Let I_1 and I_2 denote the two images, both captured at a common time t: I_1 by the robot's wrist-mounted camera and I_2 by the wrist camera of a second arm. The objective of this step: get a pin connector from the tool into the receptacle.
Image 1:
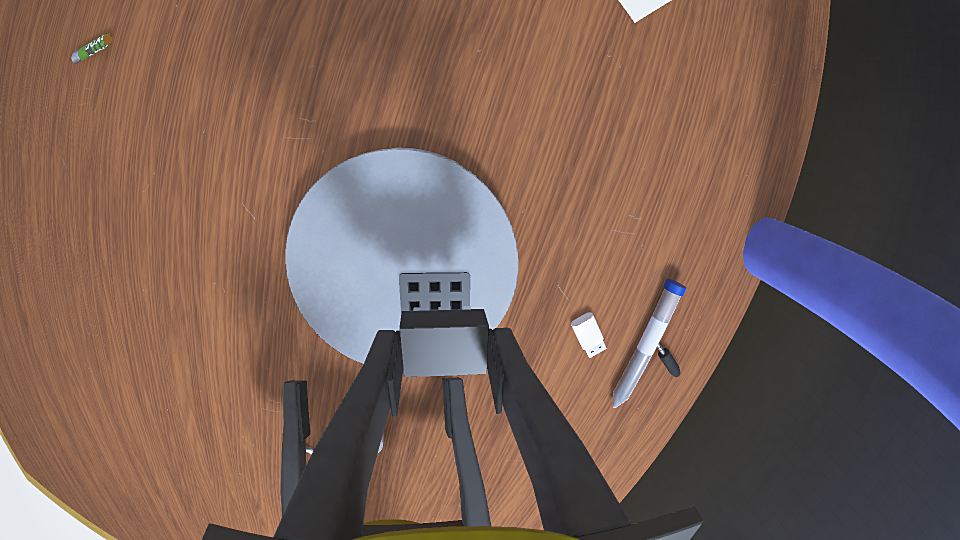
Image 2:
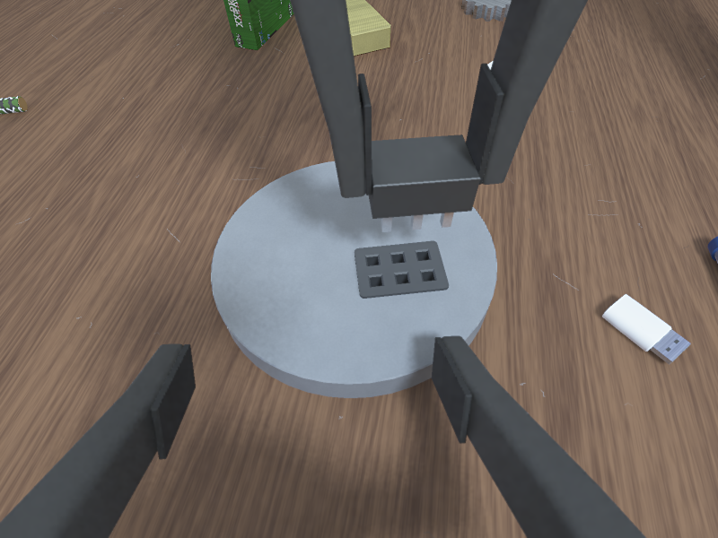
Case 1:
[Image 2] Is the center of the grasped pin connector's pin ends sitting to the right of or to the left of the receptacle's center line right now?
Right

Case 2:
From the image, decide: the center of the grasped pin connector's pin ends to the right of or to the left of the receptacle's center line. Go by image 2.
Right

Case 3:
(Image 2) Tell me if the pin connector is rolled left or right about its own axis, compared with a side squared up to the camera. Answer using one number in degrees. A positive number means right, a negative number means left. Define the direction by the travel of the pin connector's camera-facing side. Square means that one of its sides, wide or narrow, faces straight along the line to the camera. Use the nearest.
16

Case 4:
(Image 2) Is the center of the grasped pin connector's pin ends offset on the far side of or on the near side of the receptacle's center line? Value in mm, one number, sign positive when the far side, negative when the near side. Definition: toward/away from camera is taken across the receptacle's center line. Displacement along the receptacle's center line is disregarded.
2.4

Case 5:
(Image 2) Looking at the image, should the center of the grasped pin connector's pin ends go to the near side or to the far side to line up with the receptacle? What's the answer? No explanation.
Near side

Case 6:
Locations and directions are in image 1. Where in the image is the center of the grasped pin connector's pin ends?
[442, 320]

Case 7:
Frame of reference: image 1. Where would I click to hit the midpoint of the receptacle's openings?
[435, 296]

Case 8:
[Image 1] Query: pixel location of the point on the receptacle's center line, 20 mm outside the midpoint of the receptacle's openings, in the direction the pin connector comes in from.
[434, 312]

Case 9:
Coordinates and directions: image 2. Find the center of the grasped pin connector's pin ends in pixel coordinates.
[413, 215]

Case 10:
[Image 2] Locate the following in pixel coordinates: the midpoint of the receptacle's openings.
[400, 267]

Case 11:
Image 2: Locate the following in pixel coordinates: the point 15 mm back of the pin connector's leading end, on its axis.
[416, 187]

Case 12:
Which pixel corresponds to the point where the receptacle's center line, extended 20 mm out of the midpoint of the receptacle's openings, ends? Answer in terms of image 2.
[402, 239]

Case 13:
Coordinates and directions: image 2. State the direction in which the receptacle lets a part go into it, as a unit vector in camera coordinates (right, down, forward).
[0.03, 0.61, 0.79]

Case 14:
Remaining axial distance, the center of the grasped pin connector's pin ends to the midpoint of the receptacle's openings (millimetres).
32.2 mm

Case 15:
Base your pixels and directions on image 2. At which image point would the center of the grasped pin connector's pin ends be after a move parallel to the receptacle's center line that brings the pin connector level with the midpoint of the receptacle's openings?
[408, 264]

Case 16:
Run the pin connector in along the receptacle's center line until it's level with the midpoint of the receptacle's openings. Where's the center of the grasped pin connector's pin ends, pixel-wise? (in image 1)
[442, 294]
